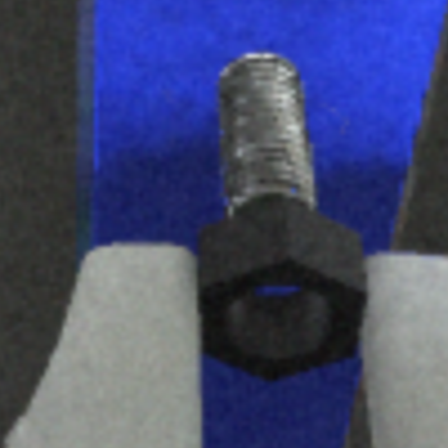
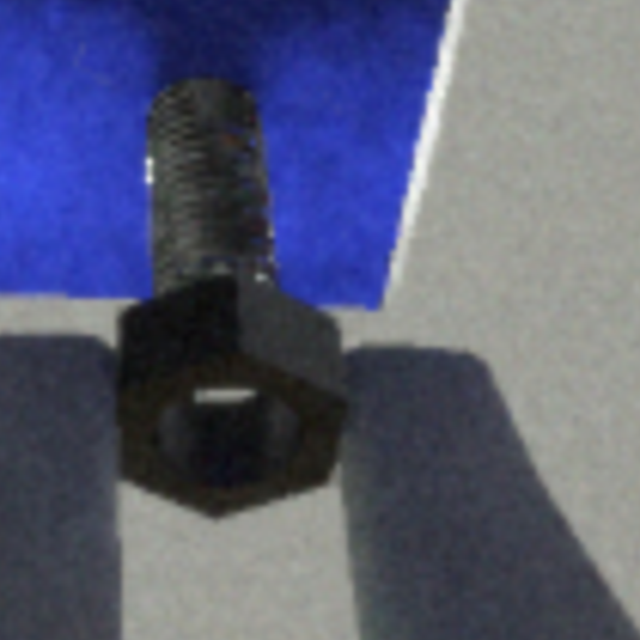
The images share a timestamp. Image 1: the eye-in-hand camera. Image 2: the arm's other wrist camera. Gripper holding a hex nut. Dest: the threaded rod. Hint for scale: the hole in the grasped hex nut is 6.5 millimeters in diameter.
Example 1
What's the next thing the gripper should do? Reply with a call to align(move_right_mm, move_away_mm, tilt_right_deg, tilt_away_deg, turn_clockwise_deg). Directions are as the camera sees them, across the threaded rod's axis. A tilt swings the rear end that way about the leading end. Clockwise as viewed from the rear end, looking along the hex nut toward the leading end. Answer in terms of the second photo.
align(0.0, 0.1, 0, 0, 0)
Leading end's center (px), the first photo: (274, 258)
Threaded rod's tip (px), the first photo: (271, 223)
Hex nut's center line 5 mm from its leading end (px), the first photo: (279, 322)
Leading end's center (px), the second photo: (220, 351)
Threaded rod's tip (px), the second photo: (217, 308)
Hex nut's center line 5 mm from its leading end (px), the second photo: (227, 437)
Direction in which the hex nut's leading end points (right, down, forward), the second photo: [0.01, -0.67, 0.74]
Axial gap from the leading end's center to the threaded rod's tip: 3 mm
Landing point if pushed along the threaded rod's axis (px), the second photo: (217, 306)
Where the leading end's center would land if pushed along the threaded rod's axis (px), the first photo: (271, 225)

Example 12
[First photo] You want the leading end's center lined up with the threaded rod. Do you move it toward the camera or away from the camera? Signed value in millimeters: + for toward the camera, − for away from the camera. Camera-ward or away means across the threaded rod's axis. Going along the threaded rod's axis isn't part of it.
0
